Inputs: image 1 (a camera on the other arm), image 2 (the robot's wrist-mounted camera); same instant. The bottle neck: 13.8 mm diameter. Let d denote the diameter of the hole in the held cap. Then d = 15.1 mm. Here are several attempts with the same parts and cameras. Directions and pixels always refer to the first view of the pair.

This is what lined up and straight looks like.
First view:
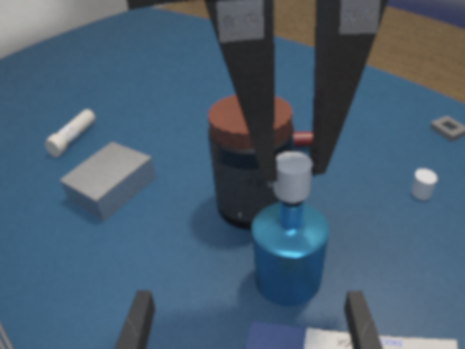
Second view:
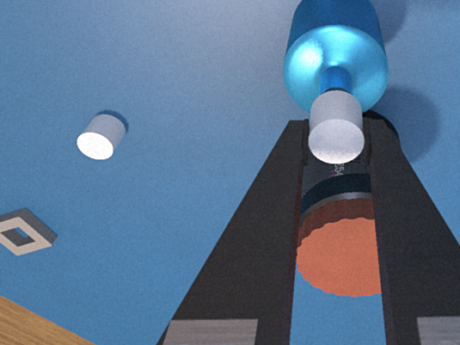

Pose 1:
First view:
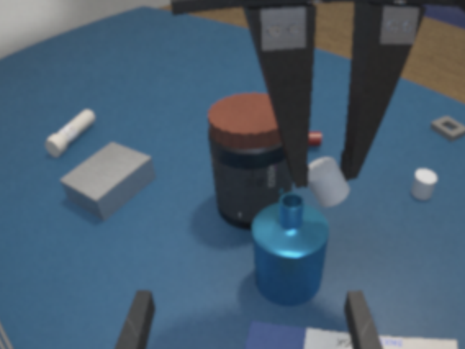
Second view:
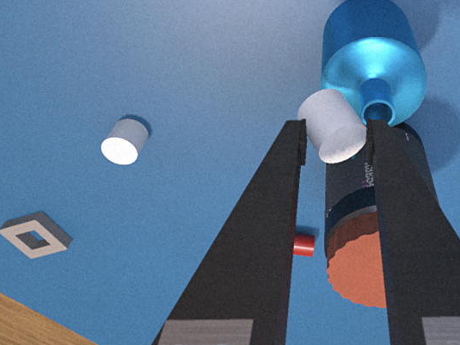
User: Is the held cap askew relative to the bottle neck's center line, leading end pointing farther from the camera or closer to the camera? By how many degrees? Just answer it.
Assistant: Closer, 3°
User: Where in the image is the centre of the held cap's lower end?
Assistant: (333, 195)
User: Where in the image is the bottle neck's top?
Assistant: (291, 200)

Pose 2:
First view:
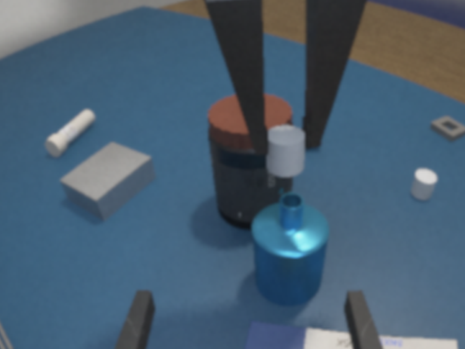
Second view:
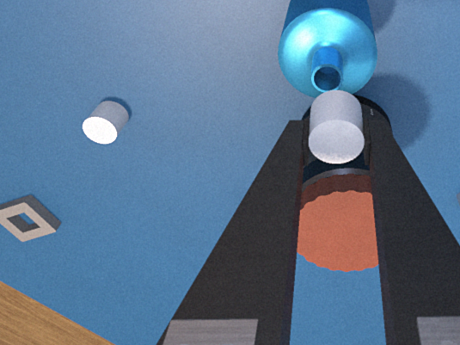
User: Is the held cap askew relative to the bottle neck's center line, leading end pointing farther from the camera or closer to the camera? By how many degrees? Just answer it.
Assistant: Closer, 2°
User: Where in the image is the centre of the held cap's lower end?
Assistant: (285, 166)
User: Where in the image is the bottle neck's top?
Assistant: (291, 200)

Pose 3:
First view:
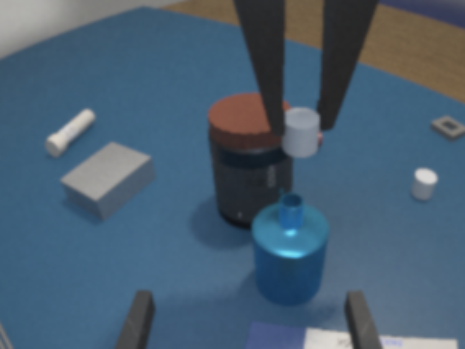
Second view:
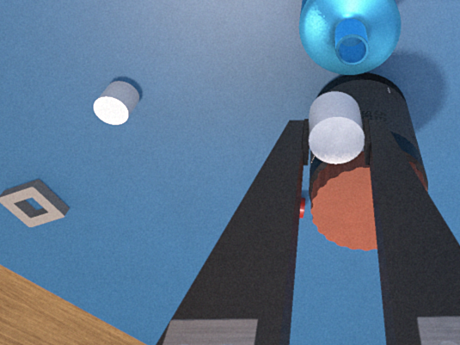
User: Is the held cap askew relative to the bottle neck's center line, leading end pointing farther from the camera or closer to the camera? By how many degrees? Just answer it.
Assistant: Farther, 4°
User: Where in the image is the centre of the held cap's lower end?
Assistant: (300, 146)
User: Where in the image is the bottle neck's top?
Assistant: (291, 200)

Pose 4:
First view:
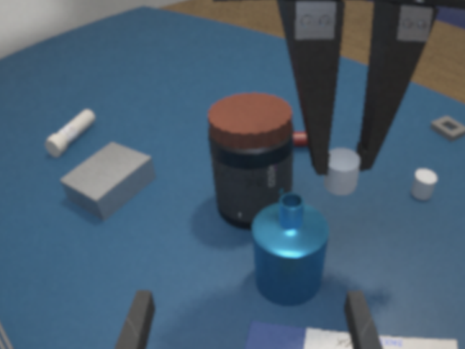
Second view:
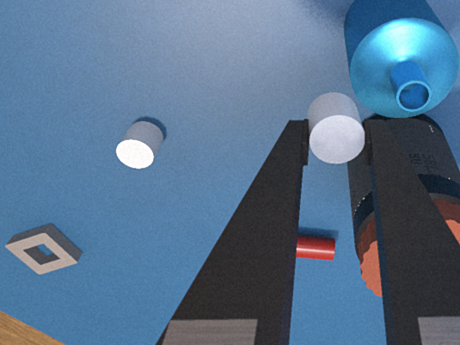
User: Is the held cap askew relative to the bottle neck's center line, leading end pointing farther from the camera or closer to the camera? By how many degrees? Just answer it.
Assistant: Farther, 5°
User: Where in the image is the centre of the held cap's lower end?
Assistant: (340, 183)
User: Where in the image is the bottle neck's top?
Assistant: (291, 200)
